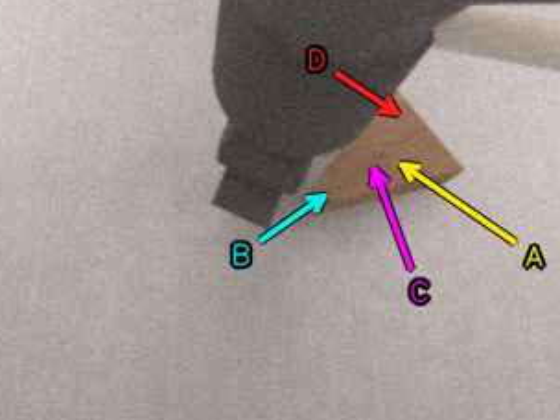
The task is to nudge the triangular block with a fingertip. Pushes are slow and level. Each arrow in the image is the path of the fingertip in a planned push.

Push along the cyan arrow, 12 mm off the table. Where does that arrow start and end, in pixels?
From [261, 240] to [324, 196]

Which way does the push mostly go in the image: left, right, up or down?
right

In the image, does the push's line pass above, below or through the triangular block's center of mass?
Through it

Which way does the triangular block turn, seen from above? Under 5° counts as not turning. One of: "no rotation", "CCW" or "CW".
no rotation
